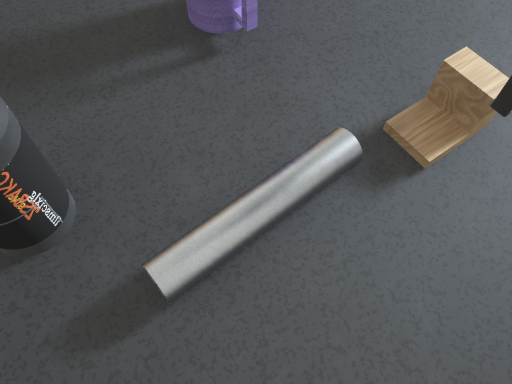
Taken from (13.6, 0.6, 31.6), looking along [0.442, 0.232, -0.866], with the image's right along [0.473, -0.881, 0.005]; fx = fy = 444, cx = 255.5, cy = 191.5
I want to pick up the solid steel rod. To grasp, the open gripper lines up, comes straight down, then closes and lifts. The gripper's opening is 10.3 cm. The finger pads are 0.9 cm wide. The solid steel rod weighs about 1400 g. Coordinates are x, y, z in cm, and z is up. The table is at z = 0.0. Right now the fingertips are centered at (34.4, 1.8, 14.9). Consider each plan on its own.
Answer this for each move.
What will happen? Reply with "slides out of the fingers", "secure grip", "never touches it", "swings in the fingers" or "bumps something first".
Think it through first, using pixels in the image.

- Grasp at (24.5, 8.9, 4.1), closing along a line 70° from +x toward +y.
Open fingertips: (178, 174) and (274, 274)
Their height above the table: 4.1 cm
Way in: clear.
Between the pads: nothing. They close 0.6 cm short of it.
Answer: never touches it

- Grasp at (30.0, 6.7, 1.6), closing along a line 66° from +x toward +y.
Open fingertips: (244, 149) and (329, 239)
Their height above the table: 1.6 cm
Way in: clear.
The fingers overlap it by 1.9 cm from their tips.
Width at the pads: 3.4 cm
Once gripped, the pads press on it head-on.
Weight: about 1400 g
Center of mass: (259, 208), 2.5 cm horizontally from the middle of where it's gripped
That's more twist than the pads can resist.
Answer: swings in the fingers
